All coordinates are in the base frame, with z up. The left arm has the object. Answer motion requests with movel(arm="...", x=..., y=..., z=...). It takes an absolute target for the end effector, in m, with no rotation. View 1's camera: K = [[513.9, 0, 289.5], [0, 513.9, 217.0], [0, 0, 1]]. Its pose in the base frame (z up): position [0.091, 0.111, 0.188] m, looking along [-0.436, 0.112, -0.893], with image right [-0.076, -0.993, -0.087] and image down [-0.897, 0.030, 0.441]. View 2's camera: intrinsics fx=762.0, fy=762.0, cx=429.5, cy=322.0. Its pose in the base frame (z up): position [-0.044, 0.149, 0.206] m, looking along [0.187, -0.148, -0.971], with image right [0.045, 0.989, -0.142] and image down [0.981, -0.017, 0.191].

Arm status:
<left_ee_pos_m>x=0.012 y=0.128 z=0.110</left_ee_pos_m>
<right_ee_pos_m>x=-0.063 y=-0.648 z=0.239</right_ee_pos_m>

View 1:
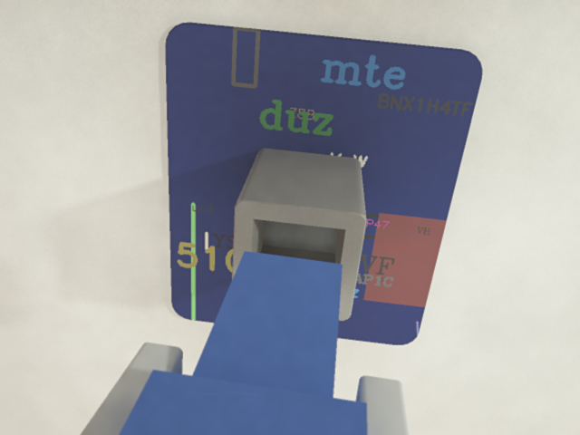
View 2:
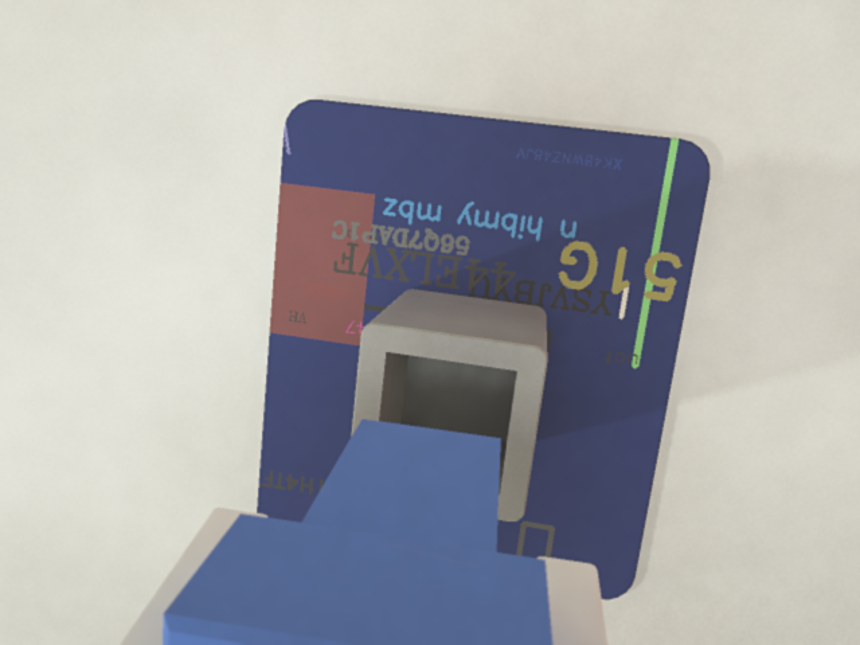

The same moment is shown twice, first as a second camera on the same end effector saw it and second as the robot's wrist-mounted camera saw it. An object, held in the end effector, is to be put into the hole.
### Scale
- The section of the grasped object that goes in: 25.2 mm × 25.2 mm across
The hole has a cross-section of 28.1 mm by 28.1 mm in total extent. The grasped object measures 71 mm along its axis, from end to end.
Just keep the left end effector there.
movel(arm="left", x=0.012, y=0.128, z=0.110)
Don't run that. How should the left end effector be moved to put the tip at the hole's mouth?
movel(arm="left", x=0.007, y=0.129, z=0.085)
